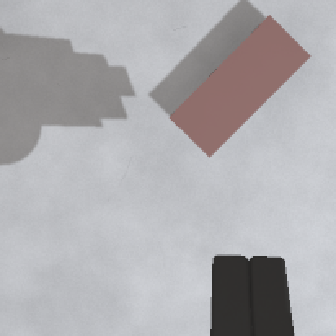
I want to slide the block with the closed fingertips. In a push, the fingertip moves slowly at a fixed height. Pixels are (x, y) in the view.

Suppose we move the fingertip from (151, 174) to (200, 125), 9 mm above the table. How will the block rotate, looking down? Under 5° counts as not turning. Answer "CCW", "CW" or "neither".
neither
